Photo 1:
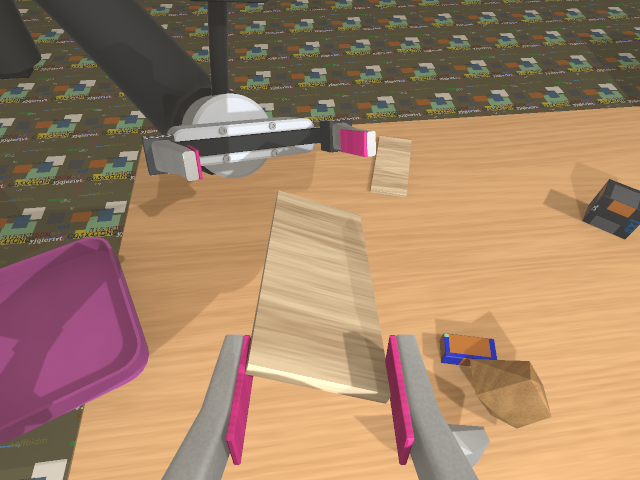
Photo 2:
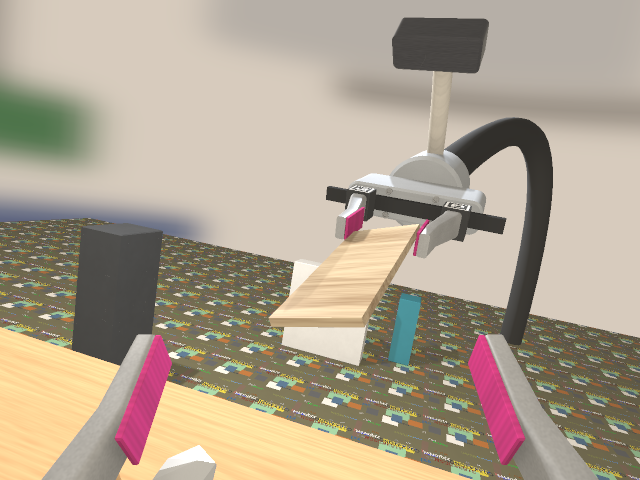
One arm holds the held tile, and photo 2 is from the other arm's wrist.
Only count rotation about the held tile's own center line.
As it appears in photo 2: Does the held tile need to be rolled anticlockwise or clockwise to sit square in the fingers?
Clockwise
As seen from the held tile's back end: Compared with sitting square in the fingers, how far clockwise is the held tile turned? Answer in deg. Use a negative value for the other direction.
19
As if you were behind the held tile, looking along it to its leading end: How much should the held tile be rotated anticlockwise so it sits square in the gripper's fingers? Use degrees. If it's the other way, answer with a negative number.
19
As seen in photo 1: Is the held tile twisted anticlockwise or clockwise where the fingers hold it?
Clockwise
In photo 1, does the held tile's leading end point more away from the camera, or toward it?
Away
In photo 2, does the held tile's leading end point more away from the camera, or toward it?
Toward
